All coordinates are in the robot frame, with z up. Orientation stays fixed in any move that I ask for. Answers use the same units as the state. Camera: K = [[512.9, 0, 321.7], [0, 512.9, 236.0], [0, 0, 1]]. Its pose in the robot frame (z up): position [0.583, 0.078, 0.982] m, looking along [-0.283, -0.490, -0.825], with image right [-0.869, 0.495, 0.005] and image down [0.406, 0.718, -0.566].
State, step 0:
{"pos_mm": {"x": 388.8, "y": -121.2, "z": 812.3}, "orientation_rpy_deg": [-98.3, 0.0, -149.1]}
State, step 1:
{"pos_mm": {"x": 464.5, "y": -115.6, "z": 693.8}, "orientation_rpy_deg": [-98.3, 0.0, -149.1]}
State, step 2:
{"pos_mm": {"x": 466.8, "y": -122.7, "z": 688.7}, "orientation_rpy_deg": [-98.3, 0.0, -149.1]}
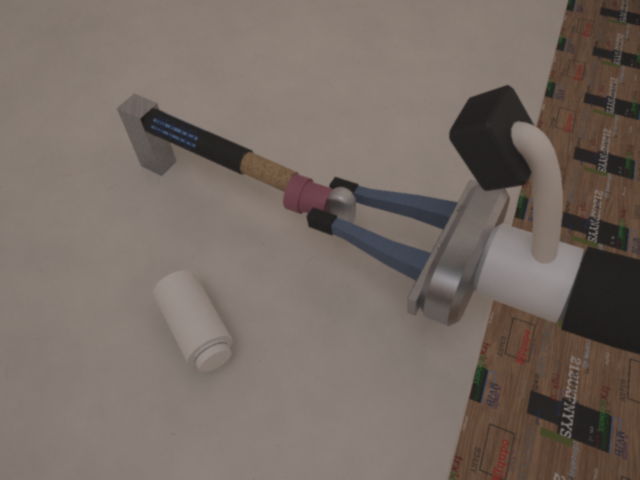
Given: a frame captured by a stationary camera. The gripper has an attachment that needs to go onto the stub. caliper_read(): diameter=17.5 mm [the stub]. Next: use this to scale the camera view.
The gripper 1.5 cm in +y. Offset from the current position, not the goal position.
{"x": 0.0, "y": 15.0, "z": 0.0}
